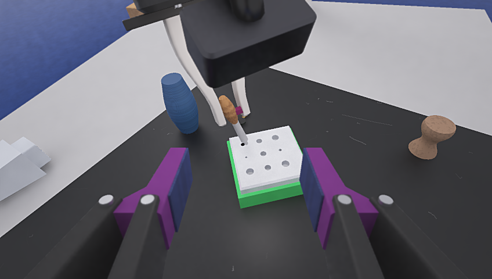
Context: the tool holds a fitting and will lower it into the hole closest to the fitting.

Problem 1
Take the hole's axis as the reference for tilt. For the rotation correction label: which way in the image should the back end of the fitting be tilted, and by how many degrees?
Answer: Right, 14°
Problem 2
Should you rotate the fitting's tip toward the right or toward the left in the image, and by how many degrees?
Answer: Toward the left, 14°
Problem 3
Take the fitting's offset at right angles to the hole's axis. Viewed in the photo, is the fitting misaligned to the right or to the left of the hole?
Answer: Right
